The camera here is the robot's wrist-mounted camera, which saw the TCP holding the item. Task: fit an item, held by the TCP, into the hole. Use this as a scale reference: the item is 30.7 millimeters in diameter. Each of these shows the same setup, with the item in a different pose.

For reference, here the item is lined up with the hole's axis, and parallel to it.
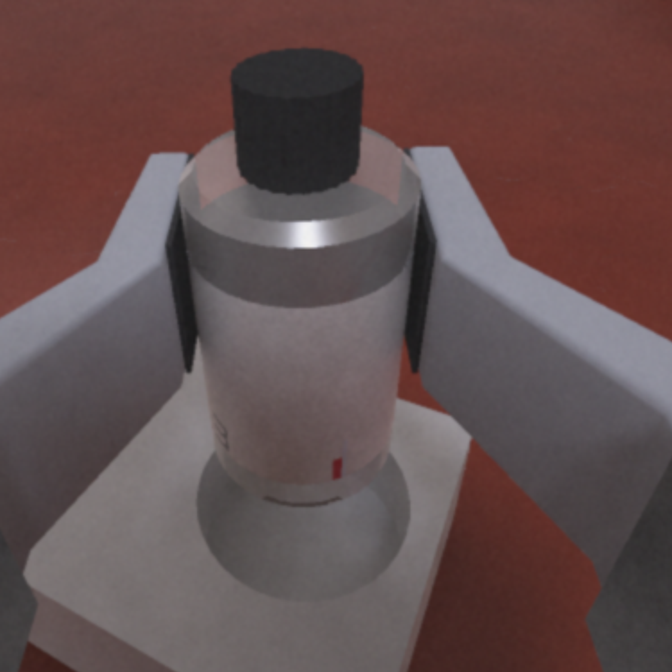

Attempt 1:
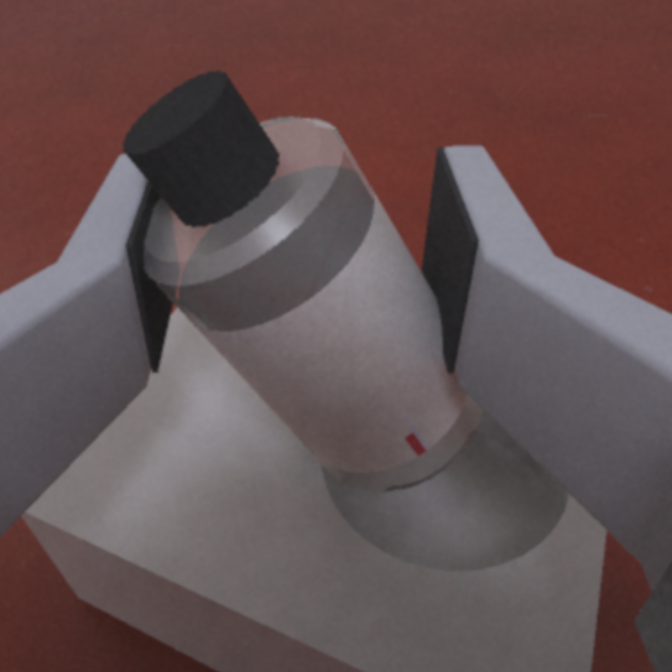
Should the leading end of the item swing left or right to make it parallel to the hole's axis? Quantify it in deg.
left, 21 degrees
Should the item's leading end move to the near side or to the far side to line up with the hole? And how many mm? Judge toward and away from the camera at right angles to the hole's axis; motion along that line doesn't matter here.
near side, 3.4 mm
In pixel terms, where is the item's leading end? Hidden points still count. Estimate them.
[398, 413]
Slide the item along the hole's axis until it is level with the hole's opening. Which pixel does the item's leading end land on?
[399, 436]
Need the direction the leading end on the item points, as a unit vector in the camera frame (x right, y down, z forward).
[0.52, 0.67, 0.52]

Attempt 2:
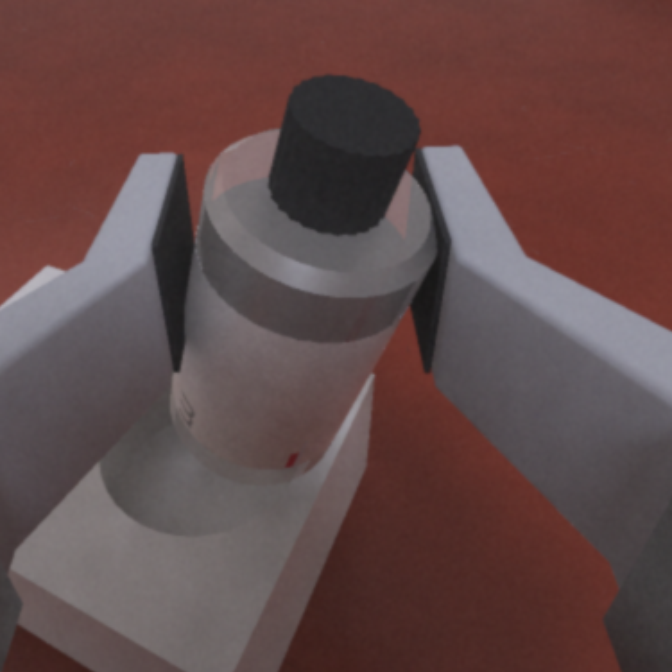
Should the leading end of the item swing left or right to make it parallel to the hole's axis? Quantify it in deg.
right, 12 degrees
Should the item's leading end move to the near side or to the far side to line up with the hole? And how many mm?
far side, 4.4 mm
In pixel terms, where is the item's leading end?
[252, 409]
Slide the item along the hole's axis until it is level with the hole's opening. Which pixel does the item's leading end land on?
[256, 449]
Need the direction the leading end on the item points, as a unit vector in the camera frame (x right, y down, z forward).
[-0.17, 0.67, 0.72]
